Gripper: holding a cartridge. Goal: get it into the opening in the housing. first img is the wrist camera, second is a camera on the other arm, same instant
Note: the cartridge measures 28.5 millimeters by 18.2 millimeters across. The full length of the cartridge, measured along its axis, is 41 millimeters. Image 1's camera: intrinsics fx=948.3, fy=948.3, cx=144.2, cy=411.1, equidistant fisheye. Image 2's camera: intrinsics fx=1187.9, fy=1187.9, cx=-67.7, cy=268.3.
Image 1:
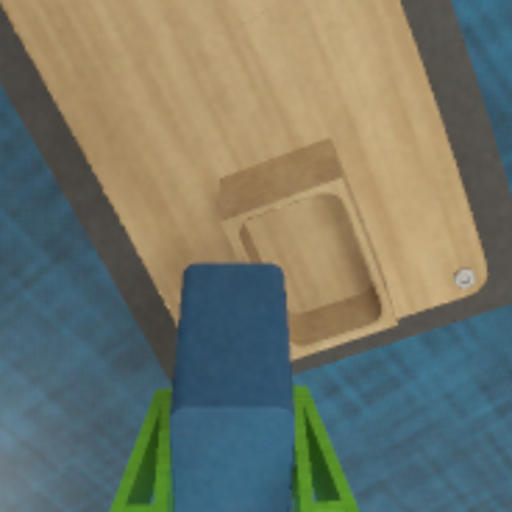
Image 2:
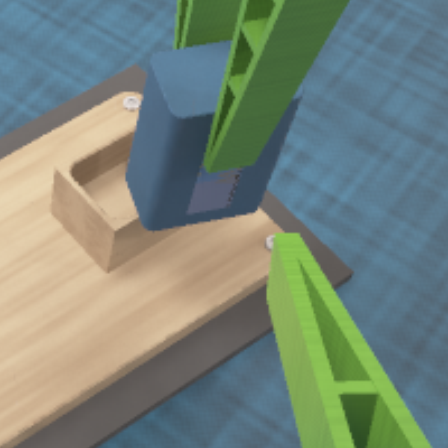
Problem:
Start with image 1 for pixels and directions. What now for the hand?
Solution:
Turn the cartridge 22° counterclockwise, as seen from its rear end. Shift the cartridge 15.6 mm right and 5.9 mm closer to the camera. Then guide it straight in.
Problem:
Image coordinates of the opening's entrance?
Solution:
(313, 274)
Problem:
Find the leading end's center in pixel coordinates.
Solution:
(233, 328)
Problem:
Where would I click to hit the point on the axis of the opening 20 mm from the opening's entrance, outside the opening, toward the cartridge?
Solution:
(322, 334)
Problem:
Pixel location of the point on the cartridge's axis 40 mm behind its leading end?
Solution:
(232, 476)
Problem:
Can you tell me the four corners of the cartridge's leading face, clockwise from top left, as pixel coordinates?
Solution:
(182, 262), (285, 262), (280, 390), (187, 389)
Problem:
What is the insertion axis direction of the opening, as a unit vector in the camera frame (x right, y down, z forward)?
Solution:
[0.07, -0.63, 0.78]
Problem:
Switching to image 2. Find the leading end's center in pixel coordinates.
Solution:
(191, 191)
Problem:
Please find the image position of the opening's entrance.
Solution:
(138, 166)
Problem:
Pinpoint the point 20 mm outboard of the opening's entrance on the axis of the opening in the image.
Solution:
(149, 114)
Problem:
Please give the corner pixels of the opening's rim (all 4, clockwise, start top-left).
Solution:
(65, 168), (159, 114), (212, 165), (116, 222)
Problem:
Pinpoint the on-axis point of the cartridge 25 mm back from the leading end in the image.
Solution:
(211, 124)
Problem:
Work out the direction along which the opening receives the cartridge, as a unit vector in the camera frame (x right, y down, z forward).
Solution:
[0.02, 0.54, 0.84]
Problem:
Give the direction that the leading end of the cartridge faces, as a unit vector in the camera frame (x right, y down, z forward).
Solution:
[0.01, 0.53, 0.85]
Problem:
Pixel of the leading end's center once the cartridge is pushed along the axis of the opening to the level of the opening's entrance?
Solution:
(186, 209)
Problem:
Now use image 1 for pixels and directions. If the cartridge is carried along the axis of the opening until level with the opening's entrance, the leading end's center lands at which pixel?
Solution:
(233, 307)
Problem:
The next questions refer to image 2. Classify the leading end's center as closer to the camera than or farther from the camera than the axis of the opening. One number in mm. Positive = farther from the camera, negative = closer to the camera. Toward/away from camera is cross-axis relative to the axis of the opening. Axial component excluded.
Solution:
-9.7
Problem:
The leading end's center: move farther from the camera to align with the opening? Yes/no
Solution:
Yes
